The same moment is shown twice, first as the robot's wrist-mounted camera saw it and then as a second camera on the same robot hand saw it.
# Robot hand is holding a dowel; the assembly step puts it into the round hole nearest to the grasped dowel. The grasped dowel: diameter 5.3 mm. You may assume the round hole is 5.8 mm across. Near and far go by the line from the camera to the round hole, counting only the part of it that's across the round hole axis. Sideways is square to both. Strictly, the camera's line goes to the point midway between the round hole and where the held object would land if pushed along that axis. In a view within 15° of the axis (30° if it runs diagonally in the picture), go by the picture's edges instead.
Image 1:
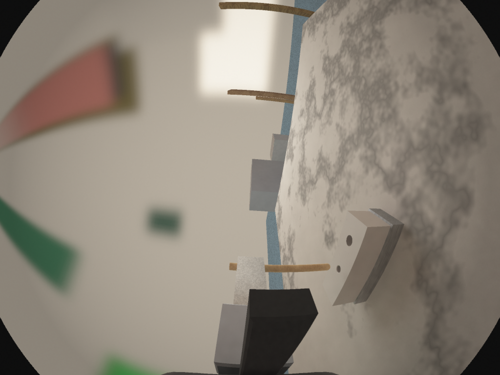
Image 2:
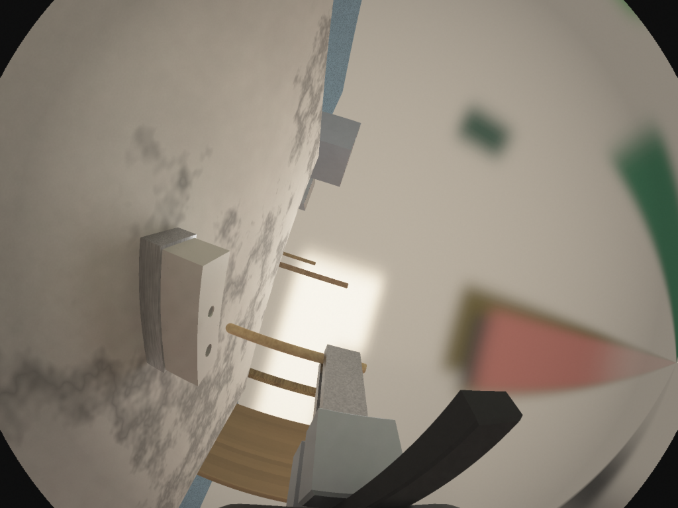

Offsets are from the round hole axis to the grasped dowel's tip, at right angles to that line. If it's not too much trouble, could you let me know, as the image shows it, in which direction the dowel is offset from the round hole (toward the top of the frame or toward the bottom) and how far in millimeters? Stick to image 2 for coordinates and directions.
Toward the bottom of the frame, 4.0 mm
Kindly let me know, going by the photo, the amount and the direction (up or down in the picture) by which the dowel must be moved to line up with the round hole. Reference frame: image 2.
Up, 4.0 mm
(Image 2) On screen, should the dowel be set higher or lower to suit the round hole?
higher
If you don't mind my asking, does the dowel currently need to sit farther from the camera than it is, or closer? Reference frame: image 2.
closer
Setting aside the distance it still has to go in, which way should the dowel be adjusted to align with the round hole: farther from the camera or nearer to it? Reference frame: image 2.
Nearer
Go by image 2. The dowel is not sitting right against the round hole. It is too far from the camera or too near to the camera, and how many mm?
Too far from the camera, by 1.9 mm.
